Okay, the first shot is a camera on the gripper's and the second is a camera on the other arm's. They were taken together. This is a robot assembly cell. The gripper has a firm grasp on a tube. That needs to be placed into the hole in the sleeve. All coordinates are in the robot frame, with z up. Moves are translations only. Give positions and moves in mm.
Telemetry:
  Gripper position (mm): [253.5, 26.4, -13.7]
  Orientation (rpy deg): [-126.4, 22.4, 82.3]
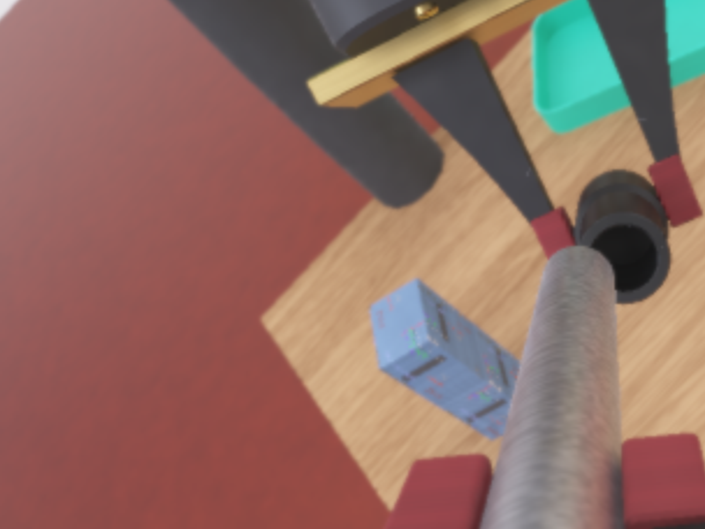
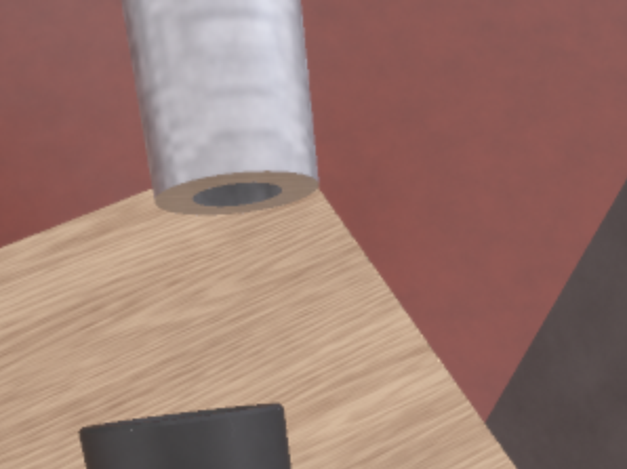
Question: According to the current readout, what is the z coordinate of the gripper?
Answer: -13.7 mm
